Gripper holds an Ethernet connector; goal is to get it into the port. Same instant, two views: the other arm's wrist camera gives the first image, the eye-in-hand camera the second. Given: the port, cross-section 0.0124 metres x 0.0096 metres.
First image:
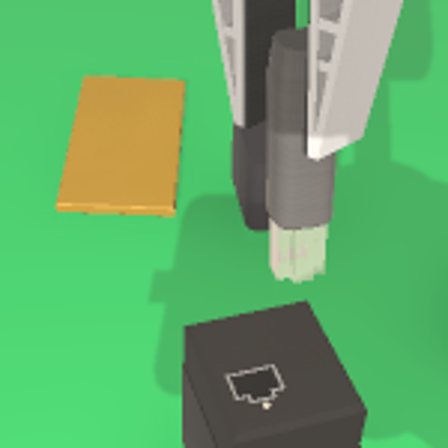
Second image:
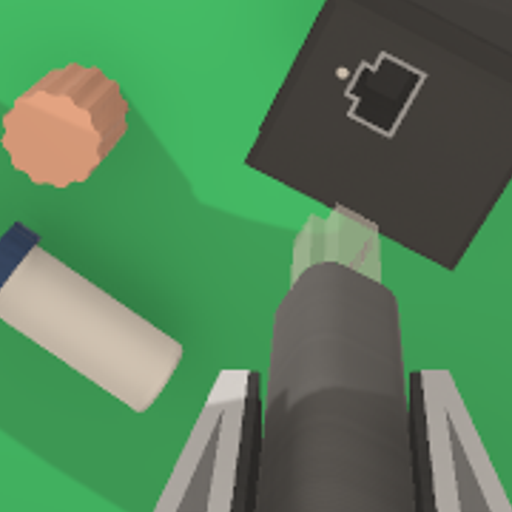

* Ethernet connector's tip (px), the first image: [296, 269]
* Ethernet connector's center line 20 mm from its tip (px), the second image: [335, 337]
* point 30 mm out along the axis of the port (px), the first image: [261, 301]
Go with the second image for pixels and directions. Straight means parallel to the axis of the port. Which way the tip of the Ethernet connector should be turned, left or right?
It should be turned to the right.
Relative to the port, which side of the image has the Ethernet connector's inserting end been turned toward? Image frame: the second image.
Left
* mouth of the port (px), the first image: [255, 382]
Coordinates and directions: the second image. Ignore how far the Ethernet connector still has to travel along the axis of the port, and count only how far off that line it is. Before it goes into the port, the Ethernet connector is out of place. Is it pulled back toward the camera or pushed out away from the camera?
Pushed out
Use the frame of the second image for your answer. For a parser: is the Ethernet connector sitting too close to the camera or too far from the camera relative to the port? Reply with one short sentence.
It is too far from the camera.
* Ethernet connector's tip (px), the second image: [336, 243]
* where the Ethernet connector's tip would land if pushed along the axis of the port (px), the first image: [284, 374]
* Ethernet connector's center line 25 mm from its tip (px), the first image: [300, 174]
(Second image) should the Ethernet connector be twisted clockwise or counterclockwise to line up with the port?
counterclockwise
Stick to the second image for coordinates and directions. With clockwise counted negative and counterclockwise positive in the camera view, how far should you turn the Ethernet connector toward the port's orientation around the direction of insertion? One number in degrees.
+5°
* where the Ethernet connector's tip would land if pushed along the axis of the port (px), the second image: [366, 133]
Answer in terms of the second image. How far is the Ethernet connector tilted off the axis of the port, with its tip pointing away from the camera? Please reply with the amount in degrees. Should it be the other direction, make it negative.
-2
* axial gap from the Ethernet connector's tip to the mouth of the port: 38 mm
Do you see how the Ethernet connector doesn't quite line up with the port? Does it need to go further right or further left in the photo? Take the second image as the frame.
It needs to go further right.
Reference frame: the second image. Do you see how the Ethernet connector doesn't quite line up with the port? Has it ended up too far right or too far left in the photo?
It's ended up too far left.
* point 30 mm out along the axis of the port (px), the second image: [368, 170]
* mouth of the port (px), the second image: [386, 95]
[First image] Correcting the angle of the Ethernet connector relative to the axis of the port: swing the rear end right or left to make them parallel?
right
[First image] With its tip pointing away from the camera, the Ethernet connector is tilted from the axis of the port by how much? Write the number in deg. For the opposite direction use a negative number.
-8
